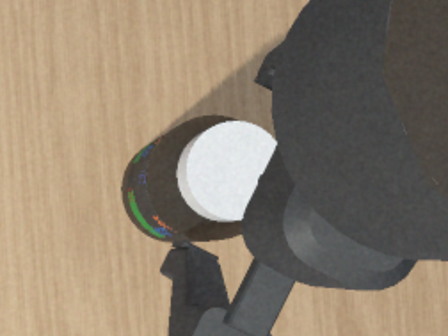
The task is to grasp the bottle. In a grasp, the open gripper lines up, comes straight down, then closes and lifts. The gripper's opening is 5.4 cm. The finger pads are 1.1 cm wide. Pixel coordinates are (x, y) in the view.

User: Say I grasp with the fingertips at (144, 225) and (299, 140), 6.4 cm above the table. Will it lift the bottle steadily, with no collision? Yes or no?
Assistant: Yes
